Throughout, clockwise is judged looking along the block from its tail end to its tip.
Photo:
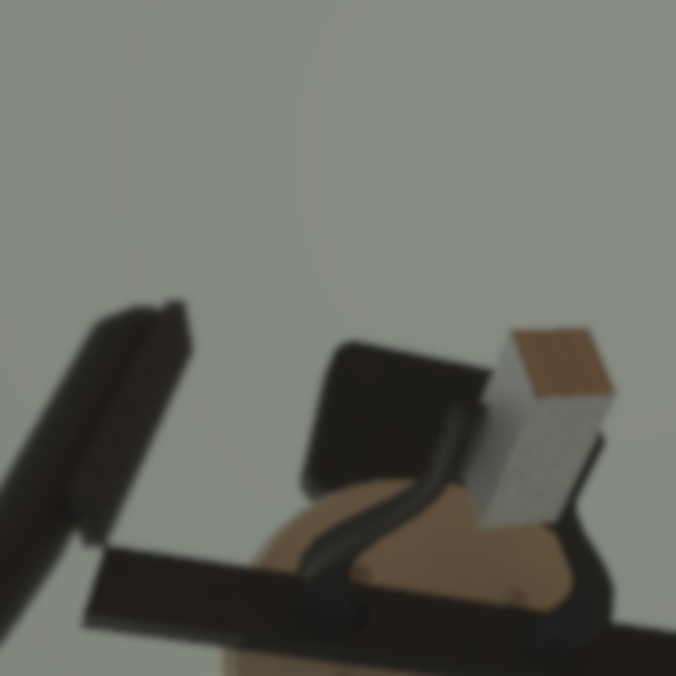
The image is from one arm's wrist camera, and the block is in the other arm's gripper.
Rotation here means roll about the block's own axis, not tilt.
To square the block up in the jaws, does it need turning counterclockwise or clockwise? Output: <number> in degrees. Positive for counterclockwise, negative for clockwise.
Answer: 17

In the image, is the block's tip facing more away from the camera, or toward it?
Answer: toward

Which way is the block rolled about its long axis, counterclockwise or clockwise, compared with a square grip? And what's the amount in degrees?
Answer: clockwise, 17 degrees
